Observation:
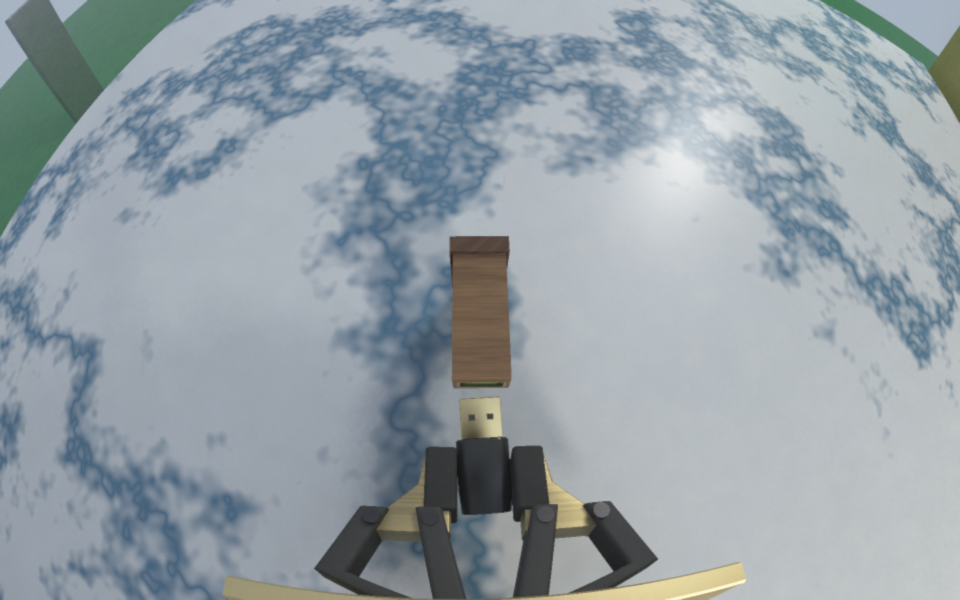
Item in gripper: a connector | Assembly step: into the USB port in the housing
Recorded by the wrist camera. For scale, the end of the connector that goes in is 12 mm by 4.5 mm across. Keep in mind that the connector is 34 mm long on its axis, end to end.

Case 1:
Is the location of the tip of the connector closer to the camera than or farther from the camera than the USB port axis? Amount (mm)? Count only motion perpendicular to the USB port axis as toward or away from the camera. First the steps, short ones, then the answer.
Tip at (479, 398), USB port at (481, 384)
Gap along the axis ≈ 2.9 mm
Pushed straight in, it lands at (479, 388)
Its miss has a component of 4.1 px farther from the camera
Scale that way ≈ 0.81 px/mm
Offset = 4.1 / 0.81 = 5.1 mm
=> 5.1 mm farther
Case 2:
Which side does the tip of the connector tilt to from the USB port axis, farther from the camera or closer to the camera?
closer
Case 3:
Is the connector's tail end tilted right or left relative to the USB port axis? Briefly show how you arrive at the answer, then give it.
Tip at (479, 398)
30 mm back along its center line: (485, 499)
If it were straight, that would be at (481, 500)
The difference has a component of 4.9 px right
At about 3.51 px/mm, that's 4.9 / 3.51 = 1.4 mm
Its tail end leans asin(1.4 / 30) = 3° that way, so its tip points left
=> right
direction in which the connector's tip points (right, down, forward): [-0.06, -0.95, 0.32]
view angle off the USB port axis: 76°
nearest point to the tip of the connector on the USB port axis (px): (481, 394)
